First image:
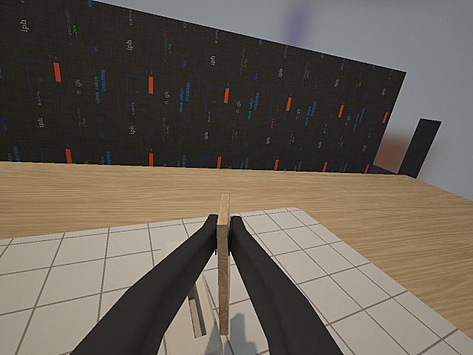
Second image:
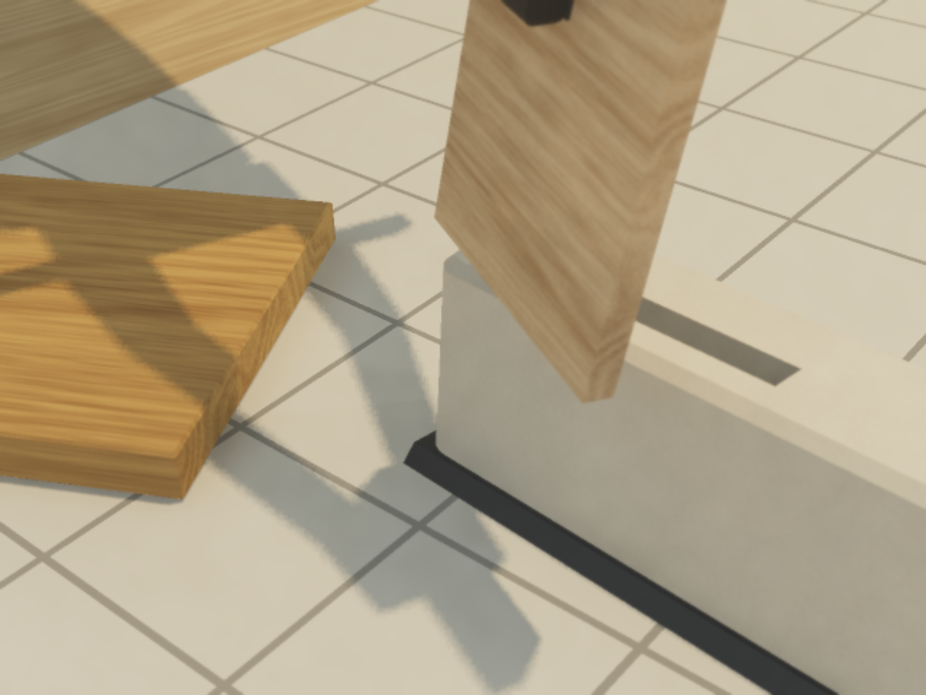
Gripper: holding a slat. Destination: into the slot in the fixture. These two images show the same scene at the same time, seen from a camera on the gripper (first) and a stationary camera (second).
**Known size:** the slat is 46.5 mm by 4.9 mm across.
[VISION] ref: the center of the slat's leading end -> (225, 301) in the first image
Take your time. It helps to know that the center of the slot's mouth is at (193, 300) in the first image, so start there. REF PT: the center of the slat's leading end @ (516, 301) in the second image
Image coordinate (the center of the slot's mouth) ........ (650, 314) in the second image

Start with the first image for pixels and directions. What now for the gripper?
Swing the slat's tail end 8.7° nearer to the camera, pivoting on its leading end. Twist it 19.1° anticlockwise, as seen from its tail end. Move the slat 20.7 mm to the left and 6.3 mm further from the camera. Then guide it straight in.
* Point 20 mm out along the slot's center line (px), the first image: (193, 277)
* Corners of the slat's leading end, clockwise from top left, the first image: (223, 277), (230, 277), (228, 335), (219, 335)
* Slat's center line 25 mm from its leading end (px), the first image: (225, 268)
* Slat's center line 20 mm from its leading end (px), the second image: (542, 182)
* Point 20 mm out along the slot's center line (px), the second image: (666, 192)
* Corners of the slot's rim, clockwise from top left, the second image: (515, 265), (544, 252), (802, 368), (775, 386)
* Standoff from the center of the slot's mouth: 4.5 mm
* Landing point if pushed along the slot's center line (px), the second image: (514, 328)
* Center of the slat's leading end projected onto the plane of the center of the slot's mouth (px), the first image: (225, 306)
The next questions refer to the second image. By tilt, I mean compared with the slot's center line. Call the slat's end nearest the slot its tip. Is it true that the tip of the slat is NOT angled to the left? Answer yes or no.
no
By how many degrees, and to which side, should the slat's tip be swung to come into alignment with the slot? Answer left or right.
6.9 degrees, right
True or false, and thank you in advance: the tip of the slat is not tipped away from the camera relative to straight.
False
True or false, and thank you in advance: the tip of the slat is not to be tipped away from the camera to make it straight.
True
